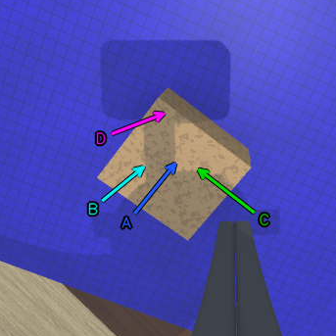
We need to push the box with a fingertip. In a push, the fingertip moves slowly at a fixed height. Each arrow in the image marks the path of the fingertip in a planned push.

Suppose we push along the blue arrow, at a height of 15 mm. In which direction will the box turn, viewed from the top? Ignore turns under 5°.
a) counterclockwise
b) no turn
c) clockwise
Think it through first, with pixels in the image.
The push goes from (135, 212) to (174, 164).
In the image, it goes mostly up.
The center of mass is at (177, 162). Projected to the push's height, it's at (179, 158).
The push's line passes through the center of mass.
Pushing up, through the center of mass, slides it with almost no turn.
Answer: b
